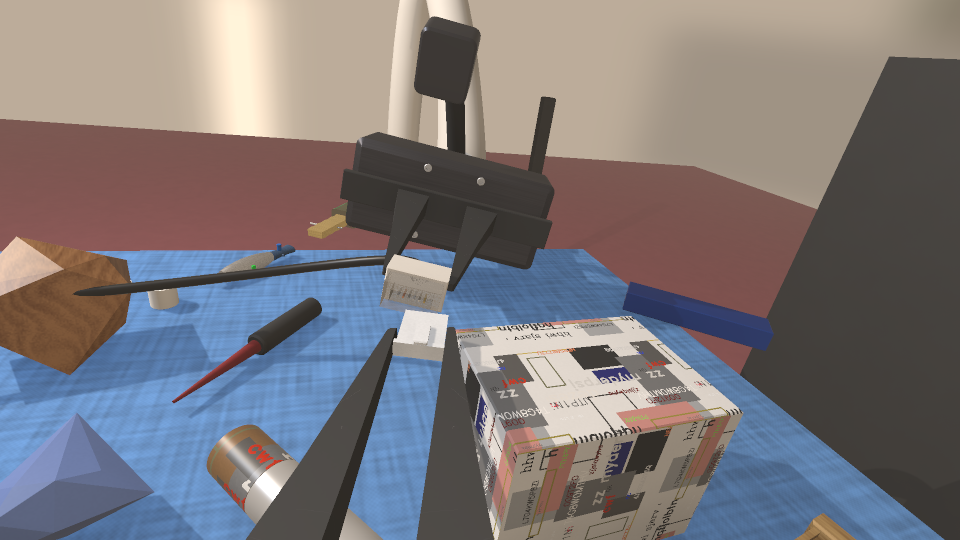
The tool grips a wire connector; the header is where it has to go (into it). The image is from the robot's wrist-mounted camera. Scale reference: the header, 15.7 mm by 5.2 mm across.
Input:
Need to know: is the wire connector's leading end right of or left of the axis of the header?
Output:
Right

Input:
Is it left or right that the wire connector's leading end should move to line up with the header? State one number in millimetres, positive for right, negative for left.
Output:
-8

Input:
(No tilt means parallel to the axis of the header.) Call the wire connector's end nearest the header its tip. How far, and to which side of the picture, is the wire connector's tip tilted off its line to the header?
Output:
2° to the left

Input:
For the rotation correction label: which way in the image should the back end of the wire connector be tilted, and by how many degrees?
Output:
Left, 2°

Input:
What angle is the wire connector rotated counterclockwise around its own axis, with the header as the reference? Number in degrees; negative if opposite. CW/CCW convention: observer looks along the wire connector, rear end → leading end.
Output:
6

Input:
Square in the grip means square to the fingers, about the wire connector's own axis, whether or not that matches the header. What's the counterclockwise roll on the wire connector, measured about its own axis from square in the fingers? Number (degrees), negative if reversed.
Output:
-9

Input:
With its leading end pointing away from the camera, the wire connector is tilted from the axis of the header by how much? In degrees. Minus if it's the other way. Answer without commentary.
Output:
-2

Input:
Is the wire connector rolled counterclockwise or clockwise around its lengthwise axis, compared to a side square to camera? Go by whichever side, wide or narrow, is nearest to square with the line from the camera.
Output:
Counterclockwise
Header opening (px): (410, 300)
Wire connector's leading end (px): (426, 317)
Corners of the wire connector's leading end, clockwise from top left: (405, 309), (448, 314), (447, 325), (404, 320)
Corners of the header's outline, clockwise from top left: (390, 289), (432, 299), (429, 311), (388, 301)
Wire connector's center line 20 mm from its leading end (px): (419, 349)
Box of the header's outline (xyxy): [388, 289, 432, 311]
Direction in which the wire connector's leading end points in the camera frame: [0.02, -0.41, 0.91]
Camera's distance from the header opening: 16.9 cm
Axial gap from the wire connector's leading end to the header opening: 8 mm
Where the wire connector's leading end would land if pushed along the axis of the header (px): (429, 306)
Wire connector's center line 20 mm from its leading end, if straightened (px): (417, 347)
